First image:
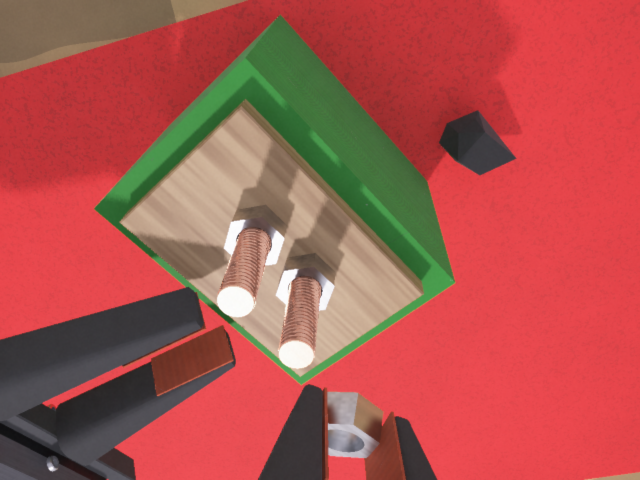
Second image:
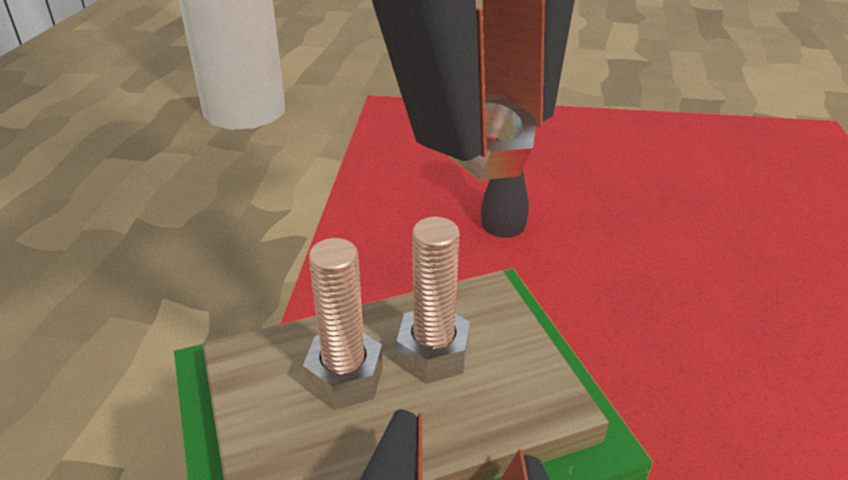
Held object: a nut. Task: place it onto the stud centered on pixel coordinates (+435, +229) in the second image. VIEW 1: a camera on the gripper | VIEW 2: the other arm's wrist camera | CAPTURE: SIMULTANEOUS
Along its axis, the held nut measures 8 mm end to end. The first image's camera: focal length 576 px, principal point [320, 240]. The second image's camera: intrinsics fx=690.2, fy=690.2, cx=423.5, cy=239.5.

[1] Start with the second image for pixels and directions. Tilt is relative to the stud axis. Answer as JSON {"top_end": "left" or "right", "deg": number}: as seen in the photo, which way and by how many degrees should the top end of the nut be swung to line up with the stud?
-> {"top_end": "left", "deg": 13}

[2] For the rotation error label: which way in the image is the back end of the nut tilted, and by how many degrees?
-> Right, 13°

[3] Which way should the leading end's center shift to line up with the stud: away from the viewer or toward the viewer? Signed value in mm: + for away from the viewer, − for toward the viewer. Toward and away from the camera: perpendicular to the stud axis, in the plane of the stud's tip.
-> -11

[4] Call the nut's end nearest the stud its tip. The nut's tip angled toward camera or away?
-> away

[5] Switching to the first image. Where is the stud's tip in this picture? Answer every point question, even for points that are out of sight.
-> [296, 355]

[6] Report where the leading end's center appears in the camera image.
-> [346, 408]

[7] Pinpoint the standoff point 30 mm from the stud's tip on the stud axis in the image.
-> [283, 445]

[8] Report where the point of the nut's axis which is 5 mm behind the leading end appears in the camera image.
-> [343, 427]

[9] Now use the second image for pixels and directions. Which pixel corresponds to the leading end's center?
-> [485, 151]

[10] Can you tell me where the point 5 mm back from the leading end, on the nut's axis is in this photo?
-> [491, 134]

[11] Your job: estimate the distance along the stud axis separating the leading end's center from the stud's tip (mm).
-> 13

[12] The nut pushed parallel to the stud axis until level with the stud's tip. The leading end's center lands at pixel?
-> [481, 201]

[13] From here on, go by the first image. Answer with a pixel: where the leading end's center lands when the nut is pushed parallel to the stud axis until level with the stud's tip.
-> [347, 373]

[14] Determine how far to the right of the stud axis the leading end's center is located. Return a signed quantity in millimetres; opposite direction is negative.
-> +14

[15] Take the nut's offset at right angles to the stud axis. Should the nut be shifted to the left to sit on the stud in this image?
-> Yes

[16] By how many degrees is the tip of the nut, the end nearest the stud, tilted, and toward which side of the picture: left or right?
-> 7° to the right
